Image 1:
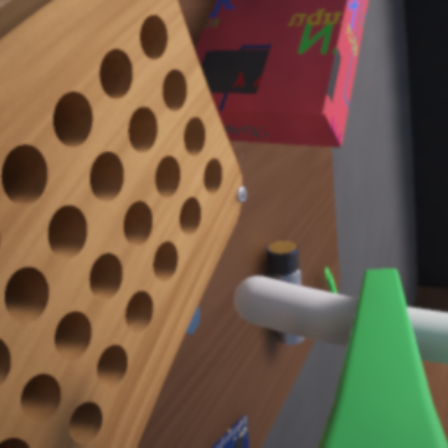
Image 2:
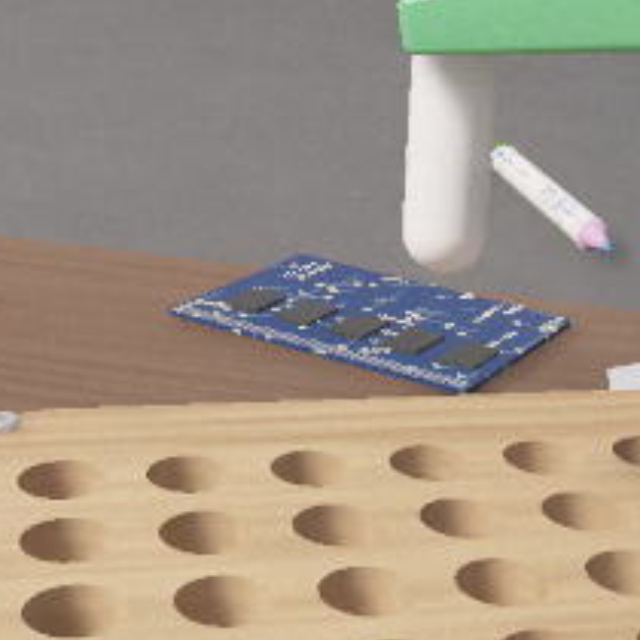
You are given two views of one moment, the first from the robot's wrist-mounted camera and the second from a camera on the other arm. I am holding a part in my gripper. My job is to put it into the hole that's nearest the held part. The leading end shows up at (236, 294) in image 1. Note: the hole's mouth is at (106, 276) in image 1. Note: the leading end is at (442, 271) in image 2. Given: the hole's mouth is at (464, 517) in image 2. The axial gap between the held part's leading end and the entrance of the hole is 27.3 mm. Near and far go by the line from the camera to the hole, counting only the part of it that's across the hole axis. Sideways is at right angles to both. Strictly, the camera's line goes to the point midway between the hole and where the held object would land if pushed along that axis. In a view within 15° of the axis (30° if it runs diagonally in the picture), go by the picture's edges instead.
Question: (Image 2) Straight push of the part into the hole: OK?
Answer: Not yet. Swing the part's back end 7° to the near side, pivoting on its leading end. Shift the part 4.5 mm right. Then slide it straight in.
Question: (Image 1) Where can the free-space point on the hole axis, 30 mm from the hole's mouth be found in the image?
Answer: (239, 314)
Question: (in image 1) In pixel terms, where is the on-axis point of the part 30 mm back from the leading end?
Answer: (411, 333)
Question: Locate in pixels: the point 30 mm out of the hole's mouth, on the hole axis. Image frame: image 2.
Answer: (489, 249)
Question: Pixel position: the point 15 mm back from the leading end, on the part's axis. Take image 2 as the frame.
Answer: (452, 118)
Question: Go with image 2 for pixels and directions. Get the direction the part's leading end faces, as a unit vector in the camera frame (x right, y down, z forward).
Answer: [-0.05, 0.95, 0.30]
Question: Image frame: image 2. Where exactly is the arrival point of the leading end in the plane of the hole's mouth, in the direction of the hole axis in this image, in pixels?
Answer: (422, 513)
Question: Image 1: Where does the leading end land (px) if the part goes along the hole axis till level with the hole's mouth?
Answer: (120, 264)
